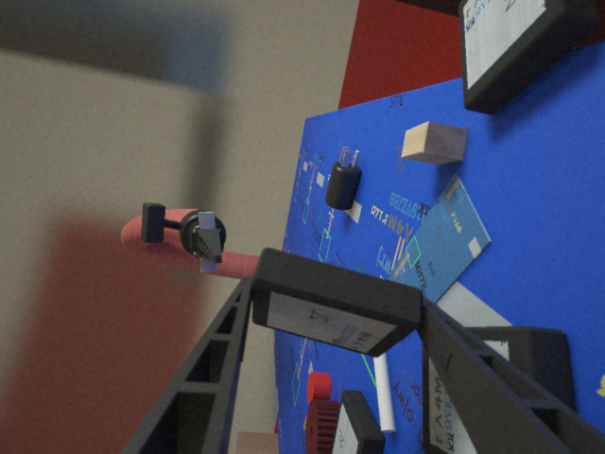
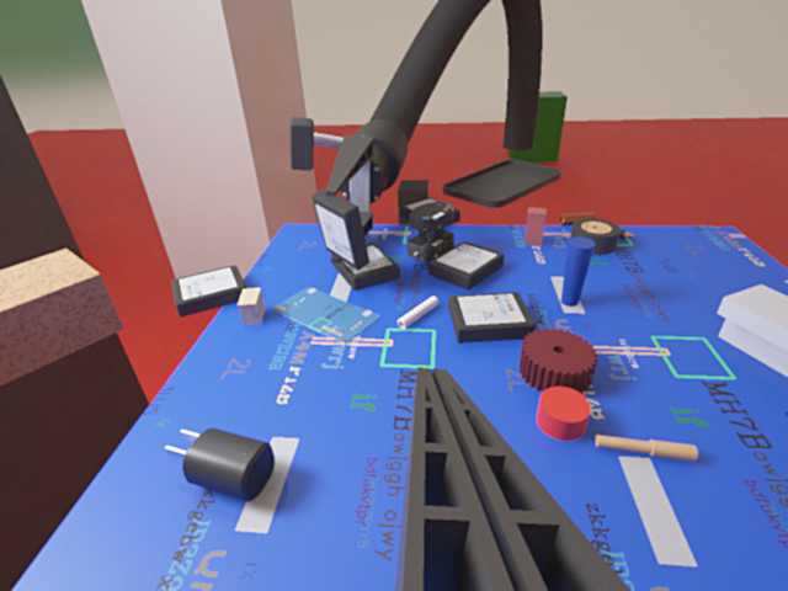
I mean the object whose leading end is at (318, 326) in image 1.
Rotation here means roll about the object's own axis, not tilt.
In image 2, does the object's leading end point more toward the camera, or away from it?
toward
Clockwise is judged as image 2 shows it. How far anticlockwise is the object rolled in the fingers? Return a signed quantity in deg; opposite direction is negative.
+12
